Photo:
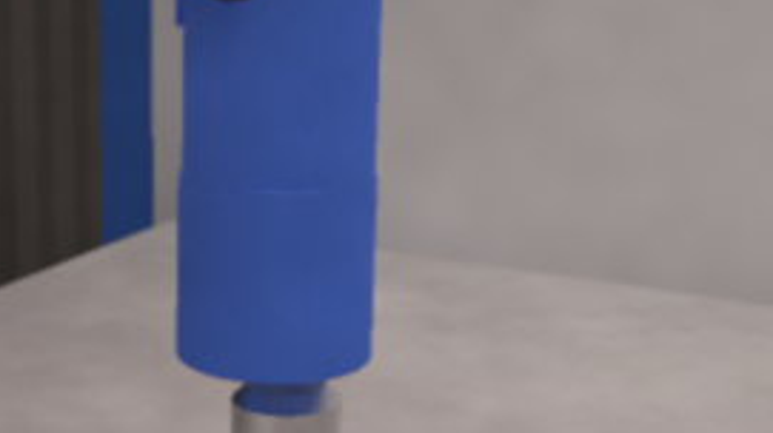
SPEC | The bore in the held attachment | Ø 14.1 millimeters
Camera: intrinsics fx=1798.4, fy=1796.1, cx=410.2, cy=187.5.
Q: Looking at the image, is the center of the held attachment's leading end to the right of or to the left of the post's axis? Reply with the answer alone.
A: left

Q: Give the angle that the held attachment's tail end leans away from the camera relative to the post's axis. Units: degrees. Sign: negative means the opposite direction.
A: +1

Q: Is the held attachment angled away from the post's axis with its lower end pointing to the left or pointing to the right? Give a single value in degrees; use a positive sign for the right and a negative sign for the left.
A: -1
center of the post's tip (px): (286, 382)
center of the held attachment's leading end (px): (274, 354)
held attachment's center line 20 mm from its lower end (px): (277, 198)
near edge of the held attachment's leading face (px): (273, 385)
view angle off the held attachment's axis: 73°
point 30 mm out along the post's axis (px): (289, 147)
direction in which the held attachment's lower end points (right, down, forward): [-0.04, 0.98, 0.21]
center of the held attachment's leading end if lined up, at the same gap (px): (287, 358)
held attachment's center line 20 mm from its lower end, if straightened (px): (275, 199)
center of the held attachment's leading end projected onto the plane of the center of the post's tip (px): (274, 379)
